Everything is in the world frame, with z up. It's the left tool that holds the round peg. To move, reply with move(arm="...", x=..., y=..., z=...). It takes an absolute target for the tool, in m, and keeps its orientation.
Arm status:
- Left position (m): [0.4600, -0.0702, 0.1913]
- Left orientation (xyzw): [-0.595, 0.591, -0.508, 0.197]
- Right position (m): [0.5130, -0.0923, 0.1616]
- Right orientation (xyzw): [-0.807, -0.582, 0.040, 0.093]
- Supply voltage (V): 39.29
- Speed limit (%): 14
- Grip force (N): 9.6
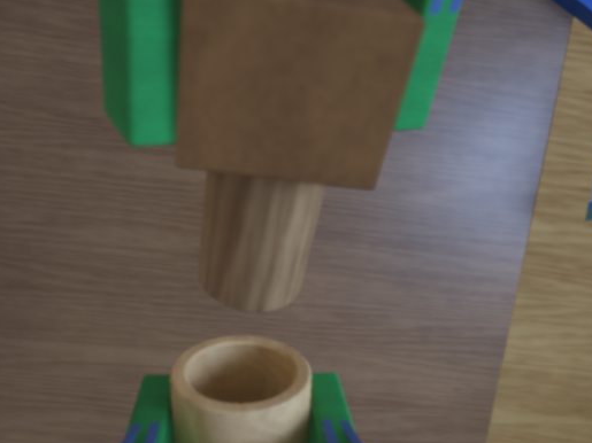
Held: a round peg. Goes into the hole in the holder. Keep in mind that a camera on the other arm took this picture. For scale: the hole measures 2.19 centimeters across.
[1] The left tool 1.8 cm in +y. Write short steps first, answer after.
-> Now at [0.4600, -0.0702, 0.1913]
Move by [0.0000, 0.0180, 0.0000]
x: 0.4600 + 0.0000 = 0.4600
y: -0.0702 + 0.0180 = -0.0522
z: 0.1913 + 0.0000 = 0.1913
So: move(arm="left", x=0.4600, y=-0.0522, z=0.1913)
